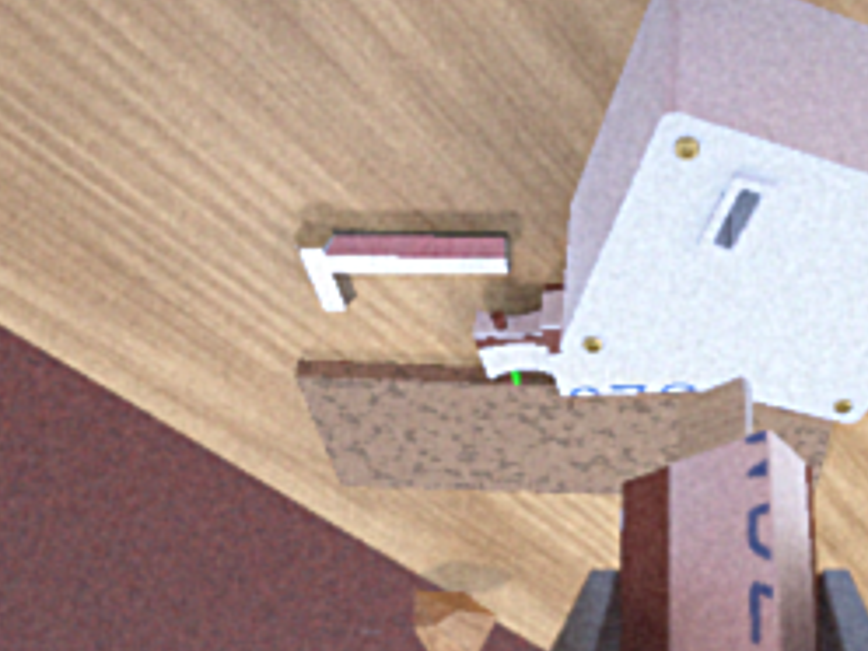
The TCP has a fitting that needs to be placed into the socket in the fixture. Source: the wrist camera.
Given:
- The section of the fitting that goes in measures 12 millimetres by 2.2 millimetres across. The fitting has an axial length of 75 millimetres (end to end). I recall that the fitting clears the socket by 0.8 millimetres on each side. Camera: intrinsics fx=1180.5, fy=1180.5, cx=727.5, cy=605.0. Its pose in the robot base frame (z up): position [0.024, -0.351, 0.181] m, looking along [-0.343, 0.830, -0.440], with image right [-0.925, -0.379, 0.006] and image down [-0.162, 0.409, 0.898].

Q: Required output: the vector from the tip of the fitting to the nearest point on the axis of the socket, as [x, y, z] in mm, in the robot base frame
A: [-4.4, 0.9, 0.0]
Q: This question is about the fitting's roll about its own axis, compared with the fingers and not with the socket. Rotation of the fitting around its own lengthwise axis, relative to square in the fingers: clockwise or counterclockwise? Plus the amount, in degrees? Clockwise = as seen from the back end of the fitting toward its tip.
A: Counterclockwise, 32°
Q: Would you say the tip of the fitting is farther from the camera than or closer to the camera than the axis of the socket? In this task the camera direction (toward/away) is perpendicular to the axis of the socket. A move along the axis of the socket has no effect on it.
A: Closer
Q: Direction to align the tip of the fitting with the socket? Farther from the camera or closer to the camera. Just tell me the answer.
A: Farther
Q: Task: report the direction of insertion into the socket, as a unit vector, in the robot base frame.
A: [0.00, 0.00, -1.00]
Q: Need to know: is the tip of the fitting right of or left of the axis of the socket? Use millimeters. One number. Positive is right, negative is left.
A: -4
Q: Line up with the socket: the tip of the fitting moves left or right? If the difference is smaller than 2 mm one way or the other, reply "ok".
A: Right
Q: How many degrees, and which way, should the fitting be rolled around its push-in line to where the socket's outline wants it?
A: 36° counterclockwise.
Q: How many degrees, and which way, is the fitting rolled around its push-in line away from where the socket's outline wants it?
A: 36° clockwise.
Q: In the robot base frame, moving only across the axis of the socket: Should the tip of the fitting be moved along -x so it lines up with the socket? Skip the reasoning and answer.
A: Yes
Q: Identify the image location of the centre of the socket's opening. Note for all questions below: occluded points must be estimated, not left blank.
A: (736, 221)
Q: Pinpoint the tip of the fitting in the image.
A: (713, 391)
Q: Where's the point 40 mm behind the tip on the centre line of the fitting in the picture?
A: (718, 632)
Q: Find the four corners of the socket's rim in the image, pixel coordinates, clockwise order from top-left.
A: (741, 189), (763, 196), (731, 251), (710, 245)
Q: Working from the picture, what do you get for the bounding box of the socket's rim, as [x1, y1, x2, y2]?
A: [710, 189, 763, 251]
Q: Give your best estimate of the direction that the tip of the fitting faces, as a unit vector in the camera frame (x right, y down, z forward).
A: [-0.02, -0.90, 0.43]
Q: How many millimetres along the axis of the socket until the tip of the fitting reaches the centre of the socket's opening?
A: 36 mm
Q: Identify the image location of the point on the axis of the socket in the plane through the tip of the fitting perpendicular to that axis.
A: (738, 400)
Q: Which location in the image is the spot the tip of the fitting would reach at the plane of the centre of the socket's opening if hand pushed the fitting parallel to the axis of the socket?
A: (713, 210)
